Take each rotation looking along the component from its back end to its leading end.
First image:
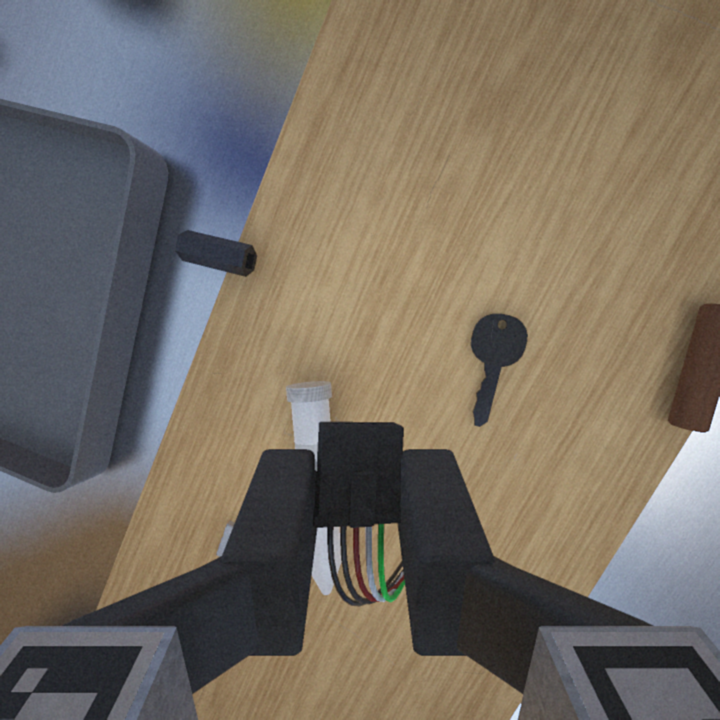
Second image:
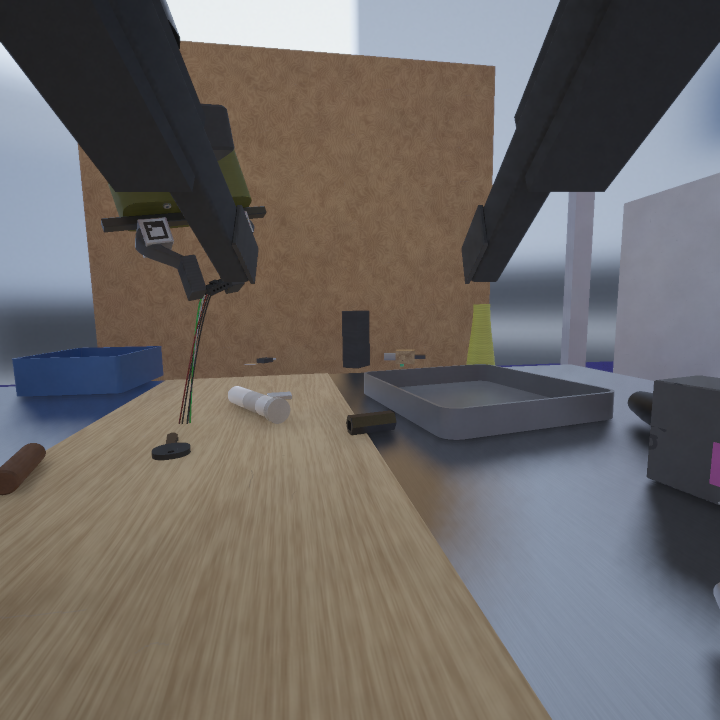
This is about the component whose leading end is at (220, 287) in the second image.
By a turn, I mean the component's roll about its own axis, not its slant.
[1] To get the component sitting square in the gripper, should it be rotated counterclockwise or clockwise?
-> Counterclockwise

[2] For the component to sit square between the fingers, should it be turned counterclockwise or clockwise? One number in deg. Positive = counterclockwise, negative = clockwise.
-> +15
